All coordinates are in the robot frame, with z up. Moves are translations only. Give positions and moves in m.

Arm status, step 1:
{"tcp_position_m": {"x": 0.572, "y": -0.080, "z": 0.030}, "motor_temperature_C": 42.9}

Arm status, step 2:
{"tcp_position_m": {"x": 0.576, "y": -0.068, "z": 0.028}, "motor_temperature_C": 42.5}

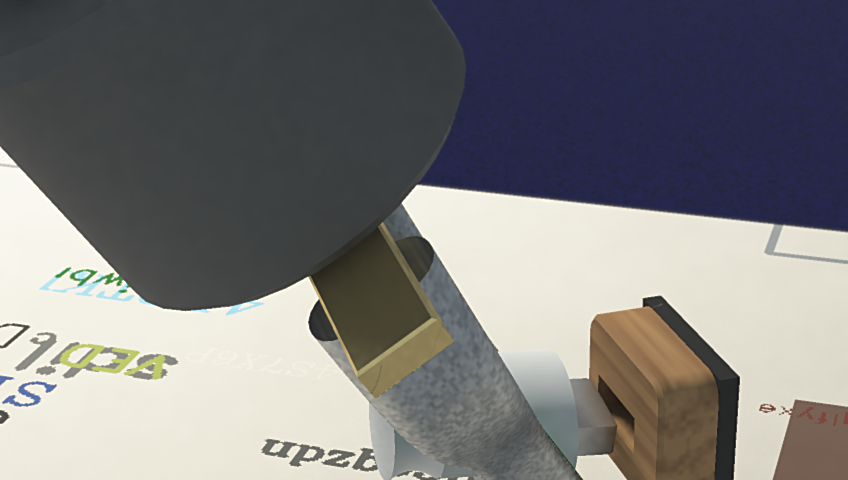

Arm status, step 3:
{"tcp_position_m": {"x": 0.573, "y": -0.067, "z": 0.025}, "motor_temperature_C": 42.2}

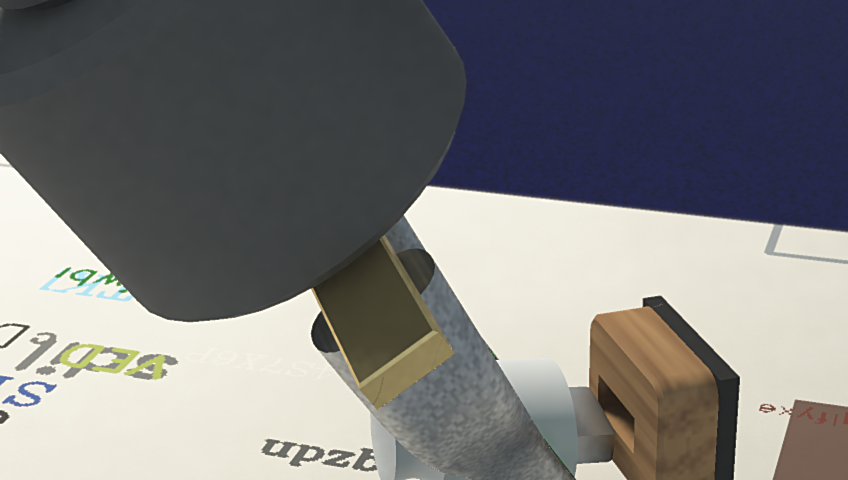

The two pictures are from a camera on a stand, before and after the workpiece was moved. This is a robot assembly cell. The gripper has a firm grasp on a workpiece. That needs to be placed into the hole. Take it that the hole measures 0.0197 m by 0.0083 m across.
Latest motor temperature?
42.2 C
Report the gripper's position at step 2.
{"x": 0.576, "y": -0.068, "z": 0.028}
